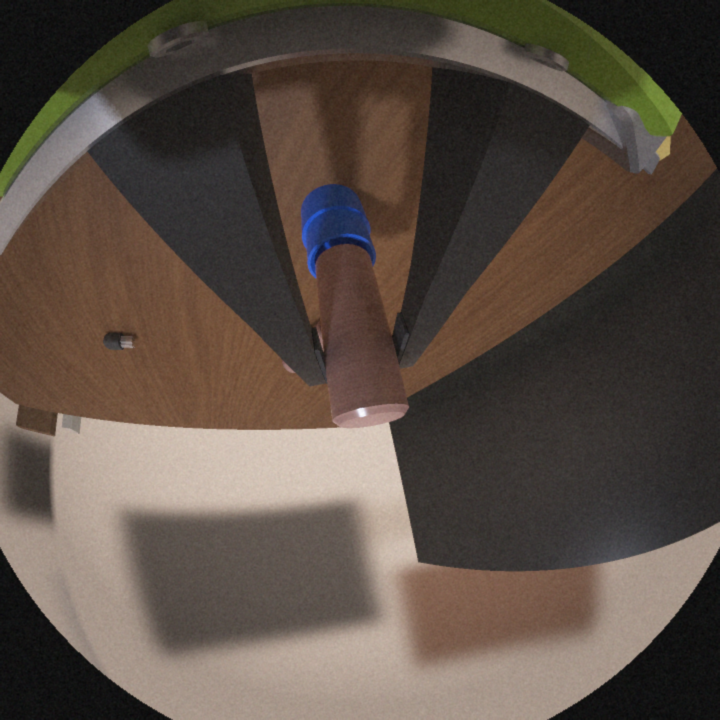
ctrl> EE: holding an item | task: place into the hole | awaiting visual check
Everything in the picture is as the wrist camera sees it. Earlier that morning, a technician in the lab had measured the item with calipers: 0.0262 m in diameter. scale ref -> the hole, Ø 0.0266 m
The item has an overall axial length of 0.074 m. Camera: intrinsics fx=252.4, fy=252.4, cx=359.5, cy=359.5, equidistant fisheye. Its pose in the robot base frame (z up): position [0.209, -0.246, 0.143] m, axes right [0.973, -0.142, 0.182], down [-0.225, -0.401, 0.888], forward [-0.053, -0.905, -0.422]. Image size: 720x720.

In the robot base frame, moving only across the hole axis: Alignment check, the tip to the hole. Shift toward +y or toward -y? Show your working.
Move to the right ≈ -0.1 mm, along [1.00, -0.04, 0.00]
Move further from the camera ≈ 1.1 mm, along [-0.04, -1.00, 0.00]
y: -0.1 × -0.04 + 1.1 × -1.0 = -1.1 mm
So: -y
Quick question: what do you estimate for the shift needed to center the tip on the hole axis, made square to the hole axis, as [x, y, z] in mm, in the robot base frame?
[-0.2, -1.1, 0.0]
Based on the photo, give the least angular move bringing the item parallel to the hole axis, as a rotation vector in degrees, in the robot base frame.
[-1, 1, 0]
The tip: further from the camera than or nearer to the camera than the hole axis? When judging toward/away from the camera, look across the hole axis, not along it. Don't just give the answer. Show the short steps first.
Tip at [342, 262], hole at [342, 261]
Gap along the axis ≈ 2.2 mm
Pushed straight in, it lands at [342, 259]
Its miss has a component of 1.6 px nearer to the camera
Scale that way ≈ 1.51 px/mm
Offset = 1.6 / 1.51 = 1.1 mm
So: Nearer
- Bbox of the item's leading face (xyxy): [319, 244, 365, 278]
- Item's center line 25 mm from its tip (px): [350, 303]
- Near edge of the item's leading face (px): [339, 245]
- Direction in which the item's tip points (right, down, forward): [-0.16, -0.90, 0.41]
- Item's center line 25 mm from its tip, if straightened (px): [351, 302]
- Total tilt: 2°
